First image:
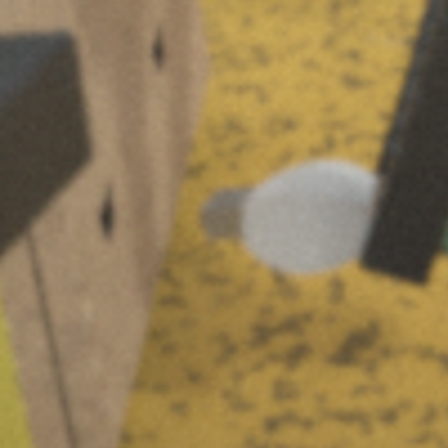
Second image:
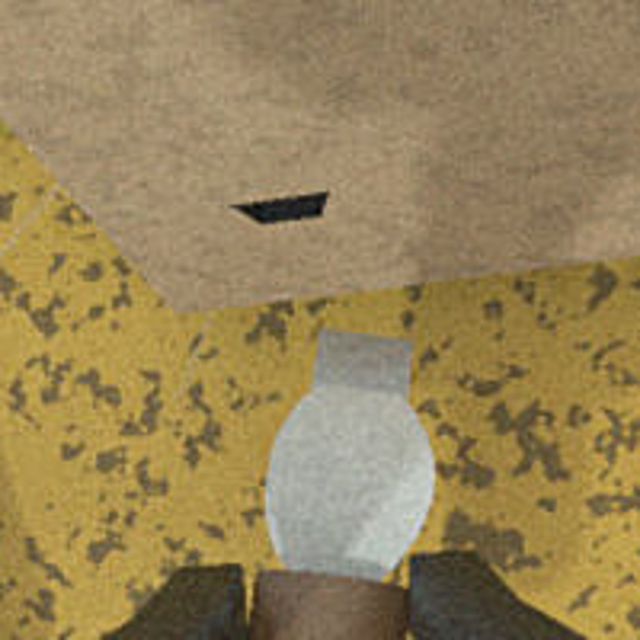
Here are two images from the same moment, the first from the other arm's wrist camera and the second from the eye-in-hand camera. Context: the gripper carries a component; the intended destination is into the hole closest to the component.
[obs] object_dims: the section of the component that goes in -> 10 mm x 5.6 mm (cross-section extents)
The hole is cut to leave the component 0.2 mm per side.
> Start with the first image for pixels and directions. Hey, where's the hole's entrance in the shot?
(108, 216)
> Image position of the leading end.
(211, 216)
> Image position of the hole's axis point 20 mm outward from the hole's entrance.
(244, 208)
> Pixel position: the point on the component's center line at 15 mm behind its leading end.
(307, 216)
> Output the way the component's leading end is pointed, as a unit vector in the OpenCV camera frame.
[-0.98, 0.01, 0.19]
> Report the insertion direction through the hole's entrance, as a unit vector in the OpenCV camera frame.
[-1.00, 0.06, 0.04]
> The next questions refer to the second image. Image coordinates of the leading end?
(363, 341)
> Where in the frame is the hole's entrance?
(285, 210)
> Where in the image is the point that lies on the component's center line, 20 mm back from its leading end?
(341, 523)
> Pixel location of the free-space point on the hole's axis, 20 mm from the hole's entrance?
(292, 394)
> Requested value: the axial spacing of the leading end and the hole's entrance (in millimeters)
13.6
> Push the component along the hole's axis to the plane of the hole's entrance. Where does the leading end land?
(358, 219)
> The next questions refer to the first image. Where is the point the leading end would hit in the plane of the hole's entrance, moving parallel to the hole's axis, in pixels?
(121, 221)
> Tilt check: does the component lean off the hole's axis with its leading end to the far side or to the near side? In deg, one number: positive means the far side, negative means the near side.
+8.7
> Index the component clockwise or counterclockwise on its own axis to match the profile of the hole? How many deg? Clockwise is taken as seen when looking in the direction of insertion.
14.3 deg counterclockwise
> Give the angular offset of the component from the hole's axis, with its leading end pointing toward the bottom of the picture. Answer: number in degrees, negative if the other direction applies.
-3.1
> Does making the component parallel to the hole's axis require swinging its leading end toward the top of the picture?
no
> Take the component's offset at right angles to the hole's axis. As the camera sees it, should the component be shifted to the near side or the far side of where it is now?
the near side
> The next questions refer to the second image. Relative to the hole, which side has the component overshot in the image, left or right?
Right
